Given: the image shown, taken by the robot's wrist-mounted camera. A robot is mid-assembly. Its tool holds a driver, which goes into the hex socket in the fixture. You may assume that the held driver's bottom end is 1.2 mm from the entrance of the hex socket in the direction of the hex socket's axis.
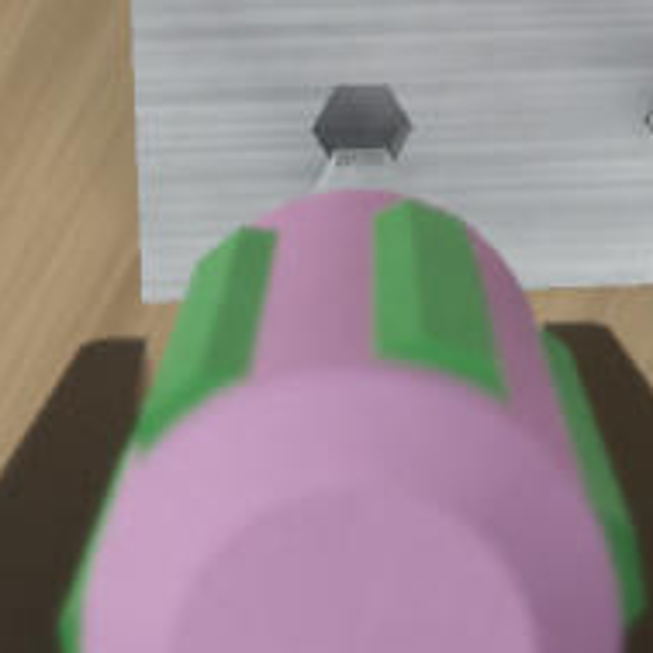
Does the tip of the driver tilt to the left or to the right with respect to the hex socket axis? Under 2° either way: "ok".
ok
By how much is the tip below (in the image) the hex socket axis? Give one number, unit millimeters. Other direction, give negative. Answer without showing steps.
4.0
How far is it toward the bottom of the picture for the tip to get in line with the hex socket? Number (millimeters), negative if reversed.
-4.0
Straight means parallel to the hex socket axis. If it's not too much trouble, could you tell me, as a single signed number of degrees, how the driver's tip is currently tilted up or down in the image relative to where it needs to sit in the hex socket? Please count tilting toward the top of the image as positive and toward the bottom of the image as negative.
-2°
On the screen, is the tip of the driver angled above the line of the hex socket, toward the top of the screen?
No
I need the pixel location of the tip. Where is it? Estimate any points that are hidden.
(361, 188)
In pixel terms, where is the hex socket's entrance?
(362, 128)
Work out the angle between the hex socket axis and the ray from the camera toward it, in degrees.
10
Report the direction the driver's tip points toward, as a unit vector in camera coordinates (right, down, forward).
[-0.03, -0.06, 1.00]
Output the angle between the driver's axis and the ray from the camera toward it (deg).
9
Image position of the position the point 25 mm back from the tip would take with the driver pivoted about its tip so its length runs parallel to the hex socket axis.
(369, 270)
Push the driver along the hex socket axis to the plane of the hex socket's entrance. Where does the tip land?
(361, 185)
